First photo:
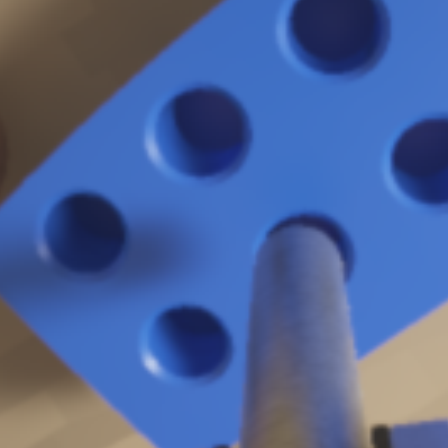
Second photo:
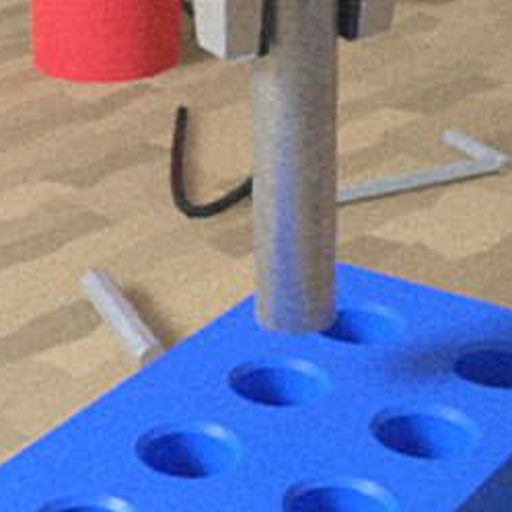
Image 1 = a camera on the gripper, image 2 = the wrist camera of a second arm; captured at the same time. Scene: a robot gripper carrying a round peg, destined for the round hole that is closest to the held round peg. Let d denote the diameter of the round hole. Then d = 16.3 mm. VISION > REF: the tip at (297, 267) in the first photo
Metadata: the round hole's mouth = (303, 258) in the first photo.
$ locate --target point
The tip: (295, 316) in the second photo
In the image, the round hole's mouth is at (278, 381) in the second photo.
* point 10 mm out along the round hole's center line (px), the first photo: (302, 280)
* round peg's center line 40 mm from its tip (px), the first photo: (302, 410)
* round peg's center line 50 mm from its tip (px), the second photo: (293, 50)
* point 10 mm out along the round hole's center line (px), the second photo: (280, 334)
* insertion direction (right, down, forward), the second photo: [0.07, 0.88, 0.48]
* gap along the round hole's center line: 16.4 mm
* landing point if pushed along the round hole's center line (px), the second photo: (291, 394)
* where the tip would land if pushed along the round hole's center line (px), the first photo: (300, 232)
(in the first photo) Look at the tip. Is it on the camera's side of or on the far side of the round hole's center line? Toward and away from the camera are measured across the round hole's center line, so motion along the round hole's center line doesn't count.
camera's side
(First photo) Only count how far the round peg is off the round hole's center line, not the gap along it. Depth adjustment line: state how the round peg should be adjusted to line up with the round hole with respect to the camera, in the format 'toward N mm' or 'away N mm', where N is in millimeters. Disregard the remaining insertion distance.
away 5.1 mm
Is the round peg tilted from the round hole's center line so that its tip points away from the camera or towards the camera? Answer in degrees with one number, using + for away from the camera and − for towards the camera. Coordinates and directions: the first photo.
-1
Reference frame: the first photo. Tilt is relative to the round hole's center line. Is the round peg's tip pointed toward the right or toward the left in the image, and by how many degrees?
Toward the left, 3°
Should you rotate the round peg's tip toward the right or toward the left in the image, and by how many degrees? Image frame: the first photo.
Toward the right, 3°
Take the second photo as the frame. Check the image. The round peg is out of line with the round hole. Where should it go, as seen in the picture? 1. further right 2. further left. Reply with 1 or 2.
2
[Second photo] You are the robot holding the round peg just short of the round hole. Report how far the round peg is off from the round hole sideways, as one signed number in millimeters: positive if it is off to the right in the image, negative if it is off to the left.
+2.5 mm
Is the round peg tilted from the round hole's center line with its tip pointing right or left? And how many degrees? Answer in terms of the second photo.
right, 3°
